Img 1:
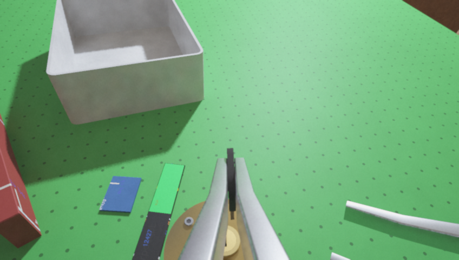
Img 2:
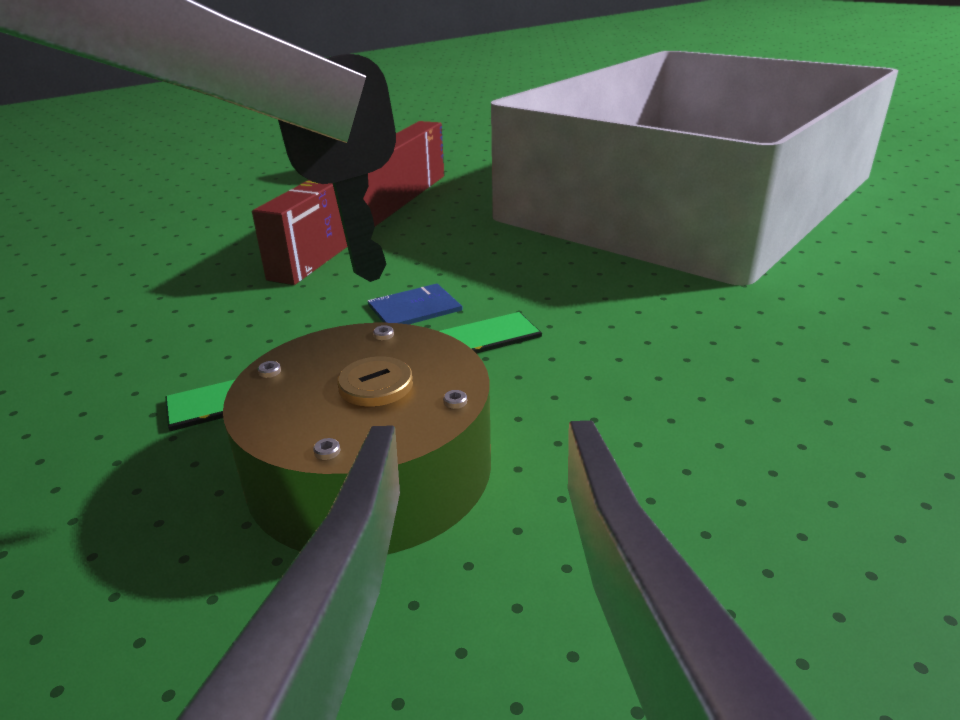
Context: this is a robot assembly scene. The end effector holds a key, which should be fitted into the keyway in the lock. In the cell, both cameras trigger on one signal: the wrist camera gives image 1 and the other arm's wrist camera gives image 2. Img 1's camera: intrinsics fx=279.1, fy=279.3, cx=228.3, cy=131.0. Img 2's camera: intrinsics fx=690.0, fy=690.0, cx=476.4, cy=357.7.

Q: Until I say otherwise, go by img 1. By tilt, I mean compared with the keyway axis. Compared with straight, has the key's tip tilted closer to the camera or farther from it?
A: Farther from the camera.
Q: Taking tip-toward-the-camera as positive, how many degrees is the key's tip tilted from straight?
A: -5 degrees
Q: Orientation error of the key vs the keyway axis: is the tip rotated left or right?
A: Right
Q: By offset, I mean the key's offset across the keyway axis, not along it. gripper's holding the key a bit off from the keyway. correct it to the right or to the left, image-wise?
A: to the left
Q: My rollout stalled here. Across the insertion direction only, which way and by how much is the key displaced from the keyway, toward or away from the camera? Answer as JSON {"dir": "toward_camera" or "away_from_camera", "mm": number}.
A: {"dir": "away_from_camera", "mm": 2}
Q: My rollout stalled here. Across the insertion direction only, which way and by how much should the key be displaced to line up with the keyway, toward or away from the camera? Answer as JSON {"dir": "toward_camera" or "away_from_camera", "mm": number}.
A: {"dir": "toward_camera", "mm": 2}
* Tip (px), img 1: (232, 214)
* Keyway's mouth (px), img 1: (224, 239)
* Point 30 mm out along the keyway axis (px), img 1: (226, 216)
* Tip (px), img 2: (373, 279)
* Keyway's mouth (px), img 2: (374, 375)
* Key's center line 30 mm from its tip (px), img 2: (345, 155)
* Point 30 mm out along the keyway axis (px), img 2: (361, 272)
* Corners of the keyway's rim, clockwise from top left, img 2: (358, 378), (387, 368), (390, 372), (361, 382)
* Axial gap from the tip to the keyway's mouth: 0.029 m
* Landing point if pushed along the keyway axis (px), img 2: (384, 378)
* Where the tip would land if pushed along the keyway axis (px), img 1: (229, 237)
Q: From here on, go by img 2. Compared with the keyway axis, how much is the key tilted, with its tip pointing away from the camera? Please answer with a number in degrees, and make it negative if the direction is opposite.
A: -2
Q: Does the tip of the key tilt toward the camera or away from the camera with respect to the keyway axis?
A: Toward
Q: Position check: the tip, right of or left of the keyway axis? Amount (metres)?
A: Right, 0.003 m
